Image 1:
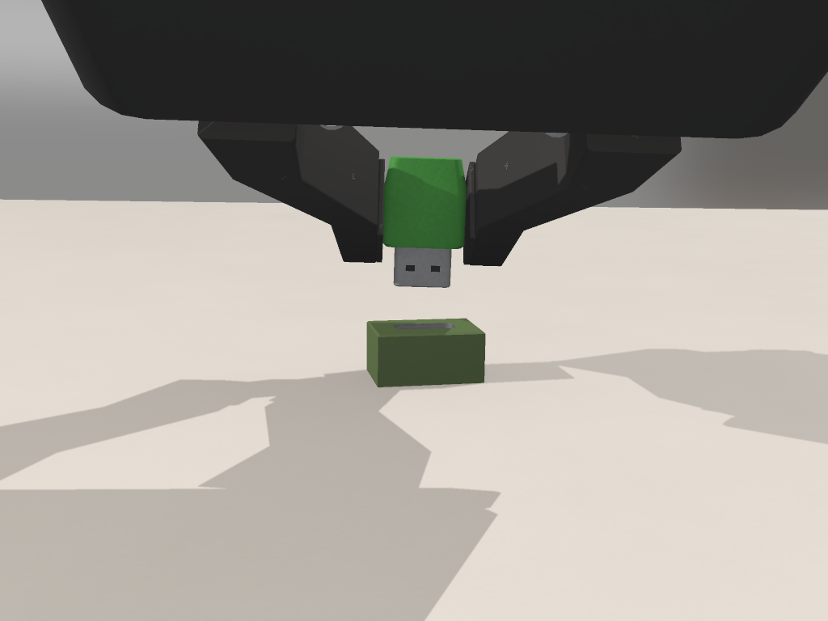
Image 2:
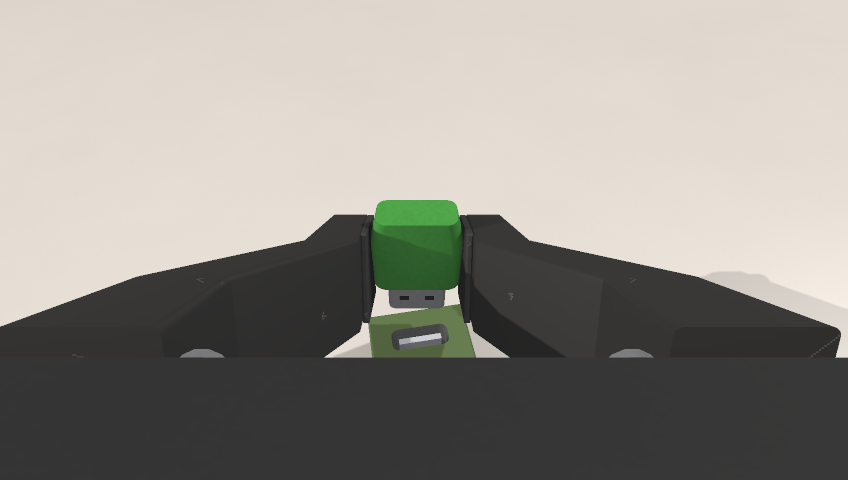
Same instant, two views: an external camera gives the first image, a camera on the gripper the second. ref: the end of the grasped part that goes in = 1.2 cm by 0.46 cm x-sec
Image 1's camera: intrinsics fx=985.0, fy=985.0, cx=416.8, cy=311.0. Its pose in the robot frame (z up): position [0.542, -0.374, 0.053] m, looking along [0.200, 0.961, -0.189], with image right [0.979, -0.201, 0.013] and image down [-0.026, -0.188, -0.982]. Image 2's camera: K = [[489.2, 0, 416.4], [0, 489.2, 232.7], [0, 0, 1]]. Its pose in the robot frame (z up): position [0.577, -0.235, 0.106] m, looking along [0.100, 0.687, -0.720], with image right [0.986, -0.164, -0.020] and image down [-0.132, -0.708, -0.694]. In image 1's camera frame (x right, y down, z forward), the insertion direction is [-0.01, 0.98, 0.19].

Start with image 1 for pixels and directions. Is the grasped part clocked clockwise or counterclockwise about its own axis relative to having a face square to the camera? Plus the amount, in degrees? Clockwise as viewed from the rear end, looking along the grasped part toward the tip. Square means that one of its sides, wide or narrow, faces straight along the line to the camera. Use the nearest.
Counterclockwise, 3 degrees

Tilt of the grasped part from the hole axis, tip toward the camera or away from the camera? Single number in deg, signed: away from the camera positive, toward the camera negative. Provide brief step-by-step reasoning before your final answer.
If it were straight, the grasped part would be seen about 81° from end-on
It's seen about 80° from end-on
Its rear end leans 81 - 80 = 1° toward the camera, so its tip points away from the camera
Answer: 1

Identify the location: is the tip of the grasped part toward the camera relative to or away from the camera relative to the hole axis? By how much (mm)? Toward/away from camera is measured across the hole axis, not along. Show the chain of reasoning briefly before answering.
Image 1: tip at x=421, y=285, hole at x=424, y=326
Image 2: tip at x=416, y=300, hole at x=420, y=336
Let g be the gap along the axis, d the offset away from image 1's camera, and s the offset to the right in image 1
s ≈ -0.8 mm
In image 1 it looks 8.6 mm out along the axis: 0.98 g + 0.2 d = 8.6
In image 2 it looks 7.8 mm out along the axis: 0.53 g + 0.85 d - 0.06 s = 7.8
Solving: g = 7.9 mm, d = 4.2 mm
Answer: Away, 4.2 mm

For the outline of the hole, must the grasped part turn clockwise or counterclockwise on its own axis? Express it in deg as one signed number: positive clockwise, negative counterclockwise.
-9

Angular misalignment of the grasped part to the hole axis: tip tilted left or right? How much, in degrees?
Left, 1 degree

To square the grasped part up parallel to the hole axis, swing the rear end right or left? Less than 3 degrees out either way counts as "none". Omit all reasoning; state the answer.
none

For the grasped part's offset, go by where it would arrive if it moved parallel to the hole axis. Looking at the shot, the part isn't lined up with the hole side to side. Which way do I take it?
Right

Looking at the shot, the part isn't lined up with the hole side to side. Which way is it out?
Left
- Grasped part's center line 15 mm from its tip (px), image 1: x=424, y=214
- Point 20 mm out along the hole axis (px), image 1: x=426, y=230
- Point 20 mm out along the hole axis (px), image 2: x=418, y=281
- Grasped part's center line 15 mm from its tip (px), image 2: x=416, y=255
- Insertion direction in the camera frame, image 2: [0.02, 0.69, 0.72]
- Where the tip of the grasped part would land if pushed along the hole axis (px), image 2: x=417, y=320
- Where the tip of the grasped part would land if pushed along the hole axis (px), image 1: x=421, y=322
